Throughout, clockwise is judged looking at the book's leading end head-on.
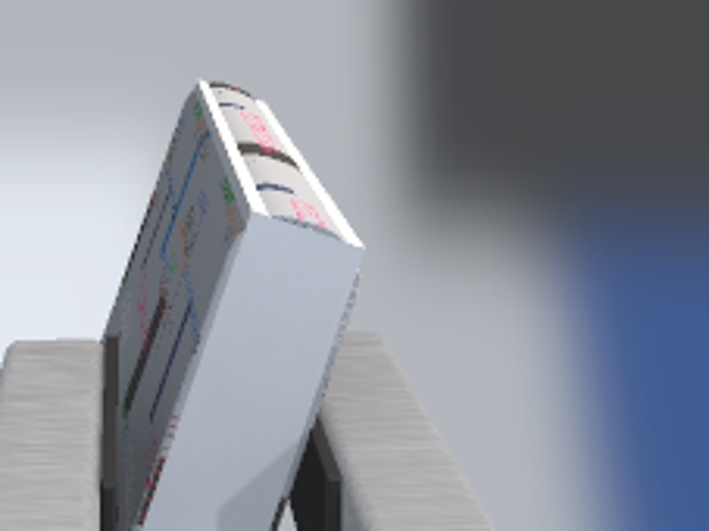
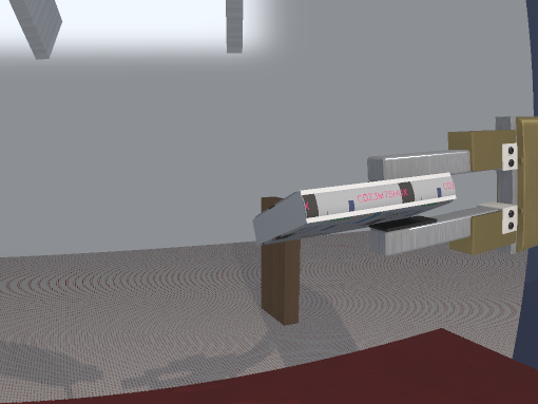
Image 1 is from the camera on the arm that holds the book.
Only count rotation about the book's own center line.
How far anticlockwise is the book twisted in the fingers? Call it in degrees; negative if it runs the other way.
19
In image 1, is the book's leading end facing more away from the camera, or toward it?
away
